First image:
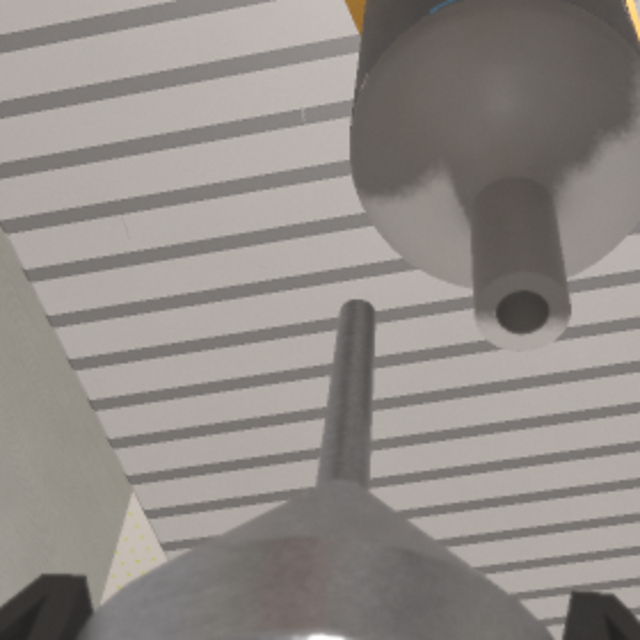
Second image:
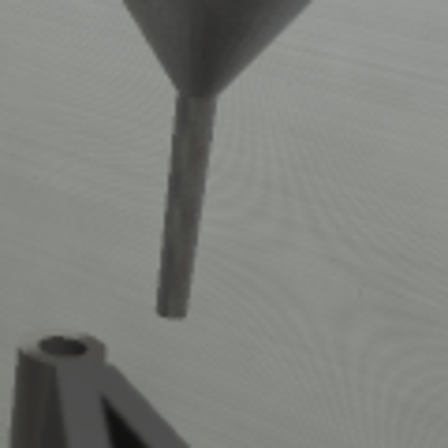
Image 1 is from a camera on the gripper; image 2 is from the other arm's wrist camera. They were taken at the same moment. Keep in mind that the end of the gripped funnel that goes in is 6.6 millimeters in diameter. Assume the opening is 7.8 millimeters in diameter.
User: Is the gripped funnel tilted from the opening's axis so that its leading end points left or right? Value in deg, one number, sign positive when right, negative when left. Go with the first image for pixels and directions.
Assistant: 0
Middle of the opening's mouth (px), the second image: (62, 346)
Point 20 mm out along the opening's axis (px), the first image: (531, 400)
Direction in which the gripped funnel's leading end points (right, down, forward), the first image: [0.00, -0.64, 0.77]
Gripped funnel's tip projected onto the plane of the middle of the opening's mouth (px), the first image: (358, 310)
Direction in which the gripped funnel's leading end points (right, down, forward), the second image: [-0.06, 0.96, 0.28]
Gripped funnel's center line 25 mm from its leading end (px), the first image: (348, 426)
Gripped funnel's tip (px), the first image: (357, 314)
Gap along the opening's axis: 1 mm
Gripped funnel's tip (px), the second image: (171, 313)
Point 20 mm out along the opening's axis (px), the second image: (74, 228)
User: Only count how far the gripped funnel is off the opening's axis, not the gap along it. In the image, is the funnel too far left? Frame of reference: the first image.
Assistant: Yes
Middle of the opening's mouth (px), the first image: (522, 312)
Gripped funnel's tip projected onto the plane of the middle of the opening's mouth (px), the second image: (170, 318)
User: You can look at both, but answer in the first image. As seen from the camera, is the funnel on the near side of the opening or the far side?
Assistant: near
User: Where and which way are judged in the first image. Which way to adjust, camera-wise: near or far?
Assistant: Far.
